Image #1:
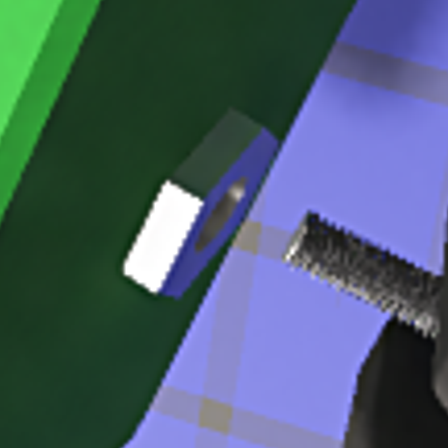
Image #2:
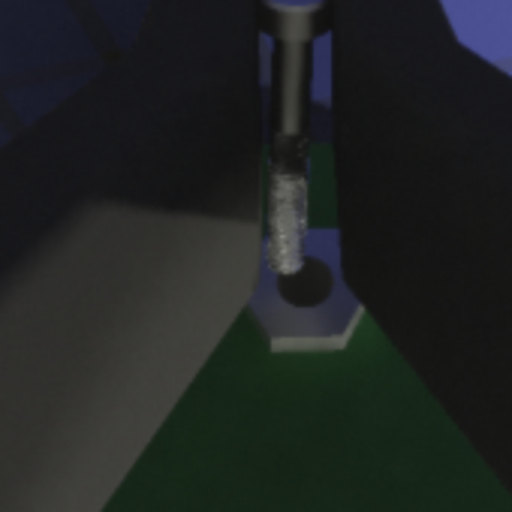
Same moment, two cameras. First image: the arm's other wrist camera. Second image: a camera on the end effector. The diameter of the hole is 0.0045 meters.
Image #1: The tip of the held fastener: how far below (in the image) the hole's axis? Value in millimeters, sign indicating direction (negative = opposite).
-1.0

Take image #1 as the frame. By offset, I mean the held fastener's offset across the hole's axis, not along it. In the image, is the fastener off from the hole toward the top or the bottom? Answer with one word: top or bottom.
top

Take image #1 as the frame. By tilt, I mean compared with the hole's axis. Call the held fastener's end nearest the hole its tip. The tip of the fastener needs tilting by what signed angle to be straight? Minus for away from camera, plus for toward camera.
-15°

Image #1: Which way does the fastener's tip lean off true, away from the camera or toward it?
Toward

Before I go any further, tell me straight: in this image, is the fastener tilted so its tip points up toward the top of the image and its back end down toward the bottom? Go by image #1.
No

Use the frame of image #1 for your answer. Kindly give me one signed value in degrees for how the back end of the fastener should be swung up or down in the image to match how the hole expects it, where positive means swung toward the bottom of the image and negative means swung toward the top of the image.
+5°

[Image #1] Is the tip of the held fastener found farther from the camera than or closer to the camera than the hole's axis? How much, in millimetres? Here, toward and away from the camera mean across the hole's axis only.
1.2 mm closer
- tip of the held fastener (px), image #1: (295, 235)
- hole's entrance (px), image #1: (220, 214)
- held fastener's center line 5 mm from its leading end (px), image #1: (386, 281)
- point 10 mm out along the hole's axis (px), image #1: (393, 321)
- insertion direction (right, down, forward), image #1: [-0.85, -0.51, 0.09]
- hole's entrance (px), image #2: (305, 281)
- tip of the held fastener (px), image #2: (284, 260)
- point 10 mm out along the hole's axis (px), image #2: (303, 206)
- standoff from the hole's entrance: 3.9 mm
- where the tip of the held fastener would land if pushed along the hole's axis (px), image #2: (285, 288)
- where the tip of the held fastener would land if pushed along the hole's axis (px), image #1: (228, 194)
